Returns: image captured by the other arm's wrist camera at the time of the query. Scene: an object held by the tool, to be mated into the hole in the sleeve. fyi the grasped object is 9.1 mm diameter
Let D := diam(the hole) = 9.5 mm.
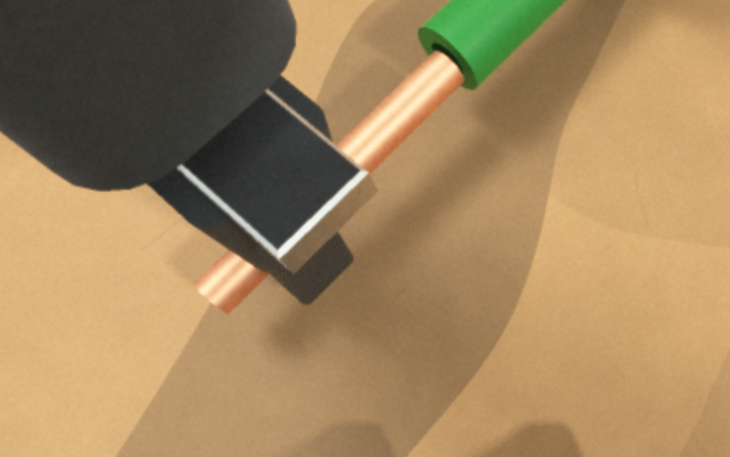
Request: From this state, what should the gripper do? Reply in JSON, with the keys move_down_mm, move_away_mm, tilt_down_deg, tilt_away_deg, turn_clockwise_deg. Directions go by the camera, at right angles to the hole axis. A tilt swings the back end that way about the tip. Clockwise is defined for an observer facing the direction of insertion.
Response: {"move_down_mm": -1.4, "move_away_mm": 1.2, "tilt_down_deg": -1, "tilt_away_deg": -3, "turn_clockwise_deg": 0}
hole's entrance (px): (447, 59)
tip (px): (449, 66)
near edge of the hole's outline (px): (452, 54)
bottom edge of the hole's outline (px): (462, 75)
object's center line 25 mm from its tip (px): (368, 145)
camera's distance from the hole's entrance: 19.2 cm
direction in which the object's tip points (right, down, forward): [0.65, -0.71, 0.25]
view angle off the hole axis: 71 degrees
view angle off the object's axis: 74 degrees
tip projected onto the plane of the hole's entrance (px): (453, 62)
